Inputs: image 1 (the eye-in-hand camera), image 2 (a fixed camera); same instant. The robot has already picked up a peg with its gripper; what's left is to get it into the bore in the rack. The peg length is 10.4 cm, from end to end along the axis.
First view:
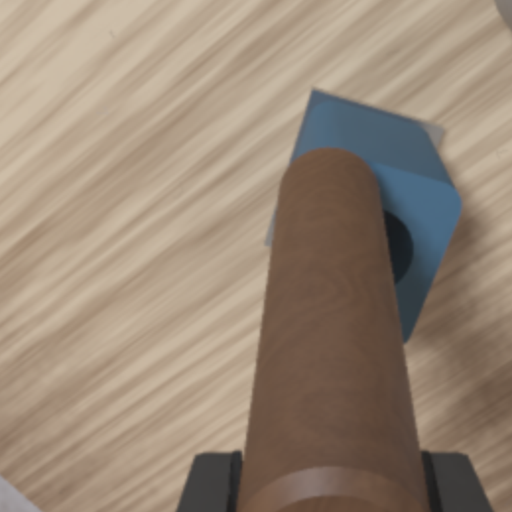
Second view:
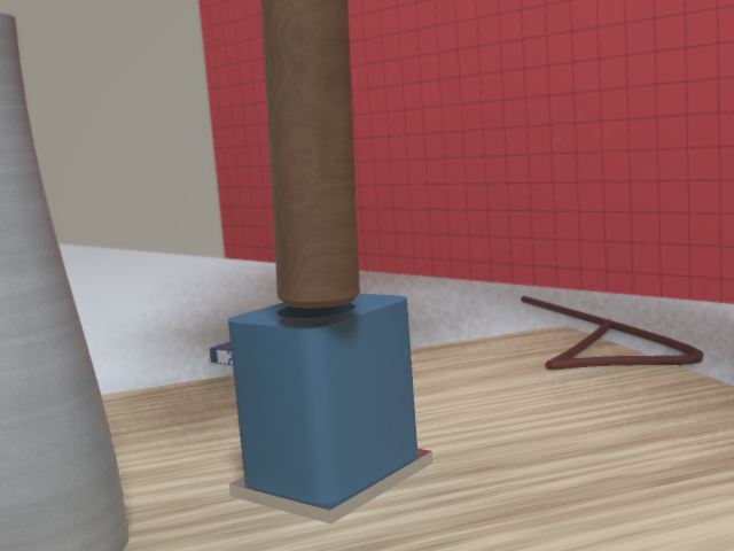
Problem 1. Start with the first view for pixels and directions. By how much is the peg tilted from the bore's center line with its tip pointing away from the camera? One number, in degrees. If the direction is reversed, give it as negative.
-1.0
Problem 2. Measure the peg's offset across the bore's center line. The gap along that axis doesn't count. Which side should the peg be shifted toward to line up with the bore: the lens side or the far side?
the far side
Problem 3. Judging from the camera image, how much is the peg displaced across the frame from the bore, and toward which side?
6.0 mm toward the left
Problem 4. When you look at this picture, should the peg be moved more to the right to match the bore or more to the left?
right
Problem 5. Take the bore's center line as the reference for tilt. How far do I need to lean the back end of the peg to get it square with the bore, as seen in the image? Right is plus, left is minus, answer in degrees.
1.9°
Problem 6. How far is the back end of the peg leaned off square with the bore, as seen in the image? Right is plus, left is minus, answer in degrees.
-1.9°
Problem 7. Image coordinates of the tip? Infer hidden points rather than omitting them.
(328, 191)
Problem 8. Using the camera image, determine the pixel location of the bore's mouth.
(365, 251)
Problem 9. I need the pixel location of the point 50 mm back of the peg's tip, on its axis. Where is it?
(330, 305)
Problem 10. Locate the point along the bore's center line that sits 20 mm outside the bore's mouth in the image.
(372, 291)
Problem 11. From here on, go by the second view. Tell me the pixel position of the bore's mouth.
(316, 309)
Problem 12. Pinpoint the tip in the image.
(319, 301)
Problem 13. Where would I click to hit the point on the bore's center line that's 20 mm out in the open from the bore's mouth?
(309, 237)
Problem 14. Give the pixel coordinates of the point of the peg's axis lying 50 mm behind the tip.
(309, 101)
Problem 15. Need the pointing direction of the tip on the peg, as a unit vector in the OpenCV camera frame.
[0.04, 0.99, 0.15]
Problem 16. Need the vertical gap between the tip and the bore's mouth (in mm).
5.5 mm
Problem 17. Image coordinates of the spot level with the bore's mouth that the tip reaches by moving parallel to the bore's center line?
(320, 322)
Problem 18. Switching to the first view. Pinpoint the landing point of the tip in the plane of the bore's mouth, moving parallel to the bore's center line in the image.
(327, 183)
